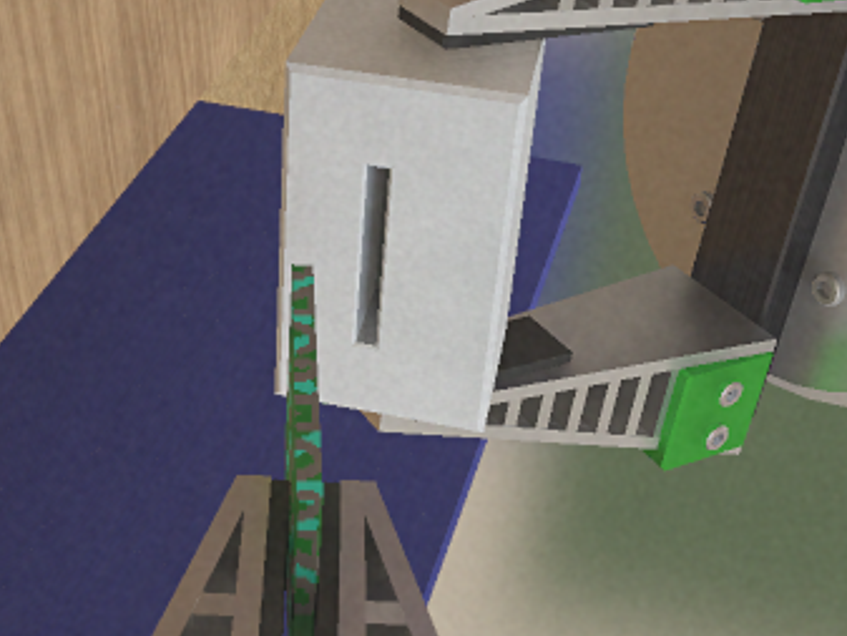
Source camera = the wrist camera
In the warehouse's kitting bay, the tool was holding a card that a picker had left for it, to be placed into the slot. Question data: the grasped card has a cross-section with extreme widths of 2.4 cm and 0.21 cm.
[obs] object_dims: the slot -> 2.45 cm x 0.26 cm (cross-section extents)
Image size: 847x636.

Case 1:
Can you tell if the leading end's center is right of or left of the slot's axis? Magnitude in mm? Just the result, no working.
left, 3.4 mm
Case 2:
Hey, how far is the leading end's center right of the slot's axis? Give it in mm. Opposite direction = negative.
-3.4
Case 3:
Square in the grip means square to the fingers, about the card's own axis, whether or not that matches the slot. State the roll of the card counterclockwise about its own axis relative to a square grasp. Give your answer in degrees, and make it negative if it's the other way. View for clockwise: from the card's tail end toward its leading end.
0
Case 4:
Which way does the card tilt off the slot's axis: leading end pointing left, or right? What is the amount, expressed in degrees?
left, 15°
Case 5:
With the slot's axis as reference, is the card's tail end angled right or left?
right
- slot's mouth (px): (371, 260)
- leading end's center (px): (298, 357)
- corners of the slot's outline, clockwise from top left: (366, 166), (389, 170), (375, 347), (354, 343)
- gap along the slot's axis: 20.3 mm
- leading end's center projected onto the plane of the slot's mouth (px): (341, 256)
